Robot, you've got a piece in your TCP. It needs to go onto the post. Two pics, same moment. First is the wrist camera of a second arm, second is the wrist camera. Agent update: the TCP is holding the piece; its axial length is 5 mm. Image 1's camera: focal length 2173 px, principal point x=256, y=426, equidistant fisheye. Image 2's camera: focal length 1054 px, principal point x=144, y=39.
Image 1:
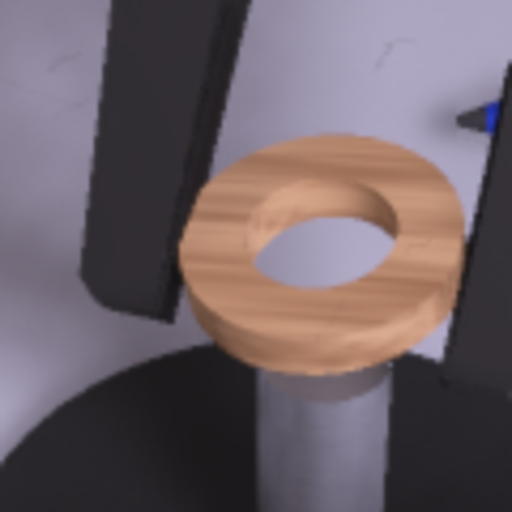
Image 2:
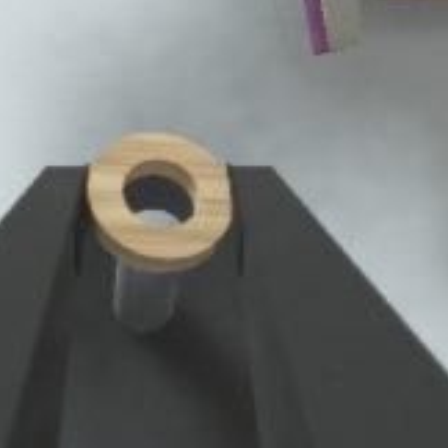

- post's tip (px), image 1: x=324, y=356
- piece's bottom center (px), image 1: x=327, y=270
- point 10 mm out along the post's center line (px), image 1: x=327, y=269
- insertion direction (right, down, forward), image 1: [0.00, 0.71, 0.70]
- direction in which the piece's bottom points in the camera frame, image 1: [0.13, 0.64, 0.76]
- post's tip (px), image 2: x=153, y=240
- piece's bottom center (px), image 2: x=156, y=207
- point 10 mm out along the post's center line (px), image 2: x=157, y=216
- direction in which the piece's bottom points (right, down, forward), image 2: [-0.16, 0.65, 0.75]
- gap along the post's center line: 11.0 mm
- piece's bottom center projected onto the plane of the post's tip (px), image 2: x=152, y=234
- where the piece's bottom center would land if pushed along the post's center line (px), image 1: x=324, y=365
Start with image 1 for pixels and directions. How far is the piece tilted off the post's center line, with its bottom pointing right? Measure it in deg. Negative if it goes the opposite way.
7
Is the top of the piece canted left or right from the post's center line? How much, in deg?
left, 7°
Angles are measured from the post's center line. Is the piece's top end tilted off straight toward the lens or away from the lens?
Toward the lens, 5 degrees.
